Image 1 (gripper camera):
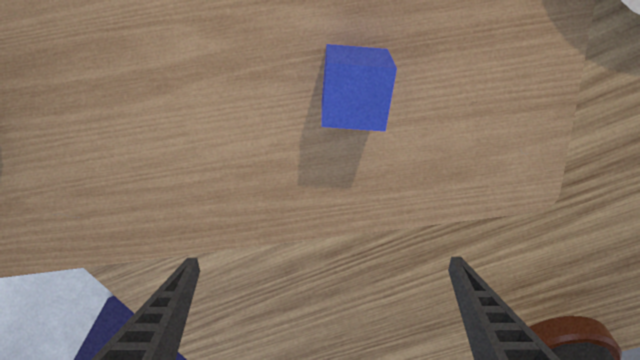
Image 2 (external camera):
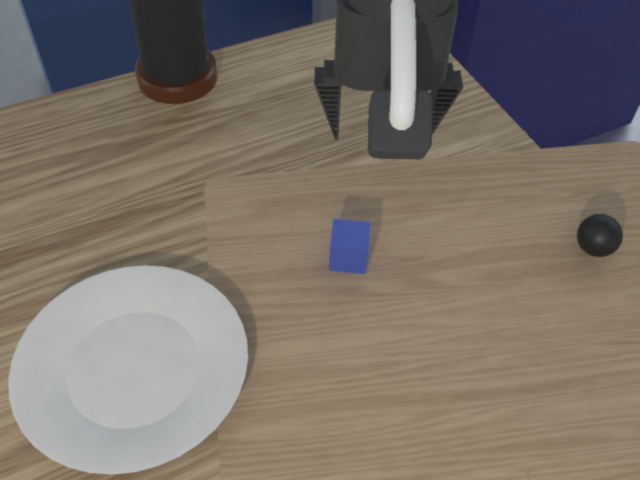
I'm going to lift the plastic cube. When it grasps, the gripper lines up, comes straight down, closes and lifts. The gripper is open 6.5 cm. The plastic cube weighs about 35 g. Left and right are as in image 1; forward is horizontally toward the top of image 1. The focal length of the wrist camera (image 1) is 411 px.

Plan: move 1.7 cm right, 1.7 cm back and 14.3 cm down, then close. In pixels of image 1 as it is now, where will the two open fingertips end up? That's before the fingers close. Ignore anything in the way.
[296, 107] and [410, 106]

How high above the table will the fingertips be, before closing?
0.9 cm

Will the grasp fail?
No.

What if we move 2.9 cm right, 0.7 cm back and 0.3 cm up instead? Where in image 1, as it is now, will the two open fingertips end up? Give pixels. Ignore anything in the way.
[308, 292] and [556, 291]

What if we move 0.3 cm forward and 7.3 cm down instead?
[243, 130] and [403, 129]
